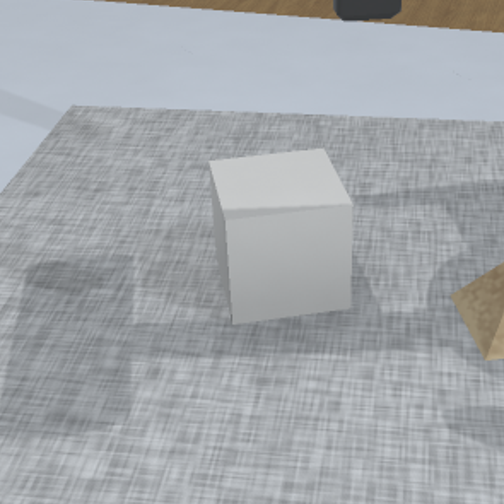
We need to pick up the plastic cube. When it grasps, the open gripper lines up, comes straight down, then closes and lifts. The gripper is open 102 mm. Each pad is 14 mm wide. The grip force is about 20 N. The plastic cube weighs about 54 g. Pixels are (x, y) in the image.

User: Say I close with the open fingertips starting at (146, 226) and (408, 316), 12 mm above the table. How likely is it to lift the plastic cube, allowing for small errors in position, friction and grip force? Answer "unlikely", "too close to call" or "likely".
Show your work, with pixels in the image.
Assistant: Way in: clear.
The fingers overlap it by 27 mm from their tips.
They meet a corner or a slope.
That's too steep for friction to hold.
Answer: unlikely
